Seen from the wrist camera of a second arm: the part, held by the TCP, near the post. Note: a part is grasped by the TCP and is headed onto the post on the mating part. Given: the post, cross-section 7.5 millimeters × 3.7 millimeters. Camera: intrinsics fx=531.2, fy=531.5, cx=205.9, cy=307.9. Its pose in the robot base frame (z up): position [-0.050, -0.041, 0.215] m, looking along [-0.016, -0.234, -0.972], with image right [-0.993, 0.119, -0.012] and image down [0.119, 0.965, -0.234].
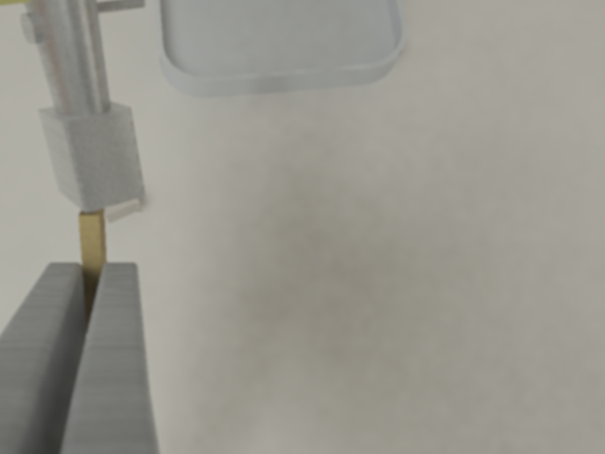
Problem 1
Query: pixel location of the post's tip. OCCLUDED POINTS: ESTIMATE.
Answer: [91, 209]
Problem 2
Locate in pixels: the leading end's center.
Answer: [100, 193]
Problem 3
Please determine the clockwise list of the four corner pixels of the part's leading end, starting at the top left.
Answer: [57, 191], [114, 176], [147, 196], [85, 214]
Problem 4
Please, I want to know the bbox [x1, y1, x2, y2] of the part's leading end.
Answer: [57, 176, 147, 214]
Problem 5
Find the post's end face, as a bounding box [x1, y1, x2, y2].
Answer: [78, 203, 104, 215]
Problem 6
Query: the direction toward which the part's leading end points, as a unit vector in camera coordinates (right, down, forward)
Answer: [0.10, 0.85, 0.53]
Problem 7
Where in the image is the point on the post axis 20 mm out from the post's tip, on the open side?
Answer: [84, 91]
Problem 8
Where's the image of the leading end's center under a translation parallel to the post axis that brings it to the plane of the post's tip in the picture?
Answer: [101, 208]
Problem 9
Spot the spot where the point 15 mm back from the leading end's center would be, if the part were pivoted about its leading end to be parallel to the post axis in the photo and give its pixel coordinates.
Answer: [96, 105]
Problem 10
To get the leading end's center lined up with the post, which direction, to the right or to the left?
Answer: left
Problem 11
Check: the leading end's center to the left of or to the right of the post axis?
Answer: right
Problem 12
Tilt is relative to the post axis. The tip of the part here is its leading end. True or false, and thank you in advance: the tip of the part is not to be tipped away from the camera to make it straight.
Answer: True
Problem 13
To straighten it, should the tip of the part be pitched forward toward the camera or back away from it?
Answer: The tip should be pitched forward toward the camera.
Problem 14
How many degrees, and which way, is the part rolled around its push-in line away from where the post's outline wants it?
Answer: 28° counterclockwise.
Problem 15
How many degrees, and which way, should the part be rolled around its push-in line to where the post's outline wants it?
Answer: 28° clockwise.
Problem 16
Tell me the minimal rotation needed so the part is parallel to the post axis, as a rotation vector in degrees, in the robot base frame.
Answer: [4, -6, -6]
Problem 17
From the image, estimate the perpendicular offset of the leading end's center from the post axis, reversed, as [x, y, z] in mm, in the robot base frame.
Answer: [1.7, 0.1, 0.5]
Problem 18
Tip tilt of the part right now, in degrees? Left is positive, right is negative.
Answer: -9°
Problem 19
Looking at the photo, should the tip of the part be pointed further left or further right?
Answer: It should be pointed further left.
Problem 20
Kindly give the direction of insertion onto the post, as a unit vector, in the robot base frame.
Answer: [0.14, 0.75, -0.65]
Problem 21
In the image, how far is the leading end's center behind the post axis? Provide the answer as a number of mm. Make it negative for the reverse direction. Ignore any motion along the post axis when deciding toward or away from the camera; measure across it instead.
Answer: 0.2
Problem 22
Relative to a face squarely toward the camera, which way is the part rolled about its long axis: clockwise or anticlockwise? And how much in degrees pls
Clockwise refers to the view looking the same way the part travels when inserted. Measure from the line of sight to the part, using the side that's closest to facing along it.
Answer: 17° anticlockwise
